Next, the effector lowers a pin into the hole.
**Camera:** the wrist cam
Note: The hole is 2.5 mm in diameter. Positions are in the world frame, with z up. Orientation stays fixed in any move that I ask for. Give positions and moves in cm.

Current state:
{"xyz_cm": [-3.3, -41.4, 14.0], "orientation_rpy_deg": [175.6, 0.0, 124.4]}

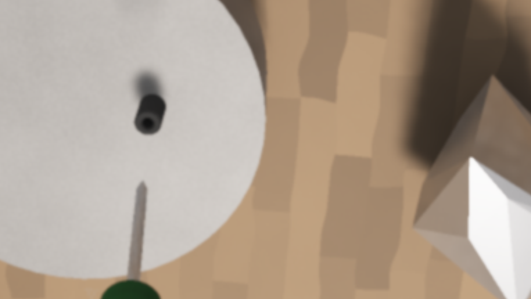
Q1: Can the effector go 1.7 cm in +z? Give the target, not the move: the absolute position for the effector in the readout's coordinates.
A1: [-3.3, -41.4, 15.7]
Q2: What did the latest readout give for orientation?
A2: [175.6, 0.0, 124.4]
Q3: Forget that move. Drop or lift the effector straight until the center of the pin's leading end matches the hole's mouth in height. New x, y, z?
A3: [-3.3, -41.4, 11.7]
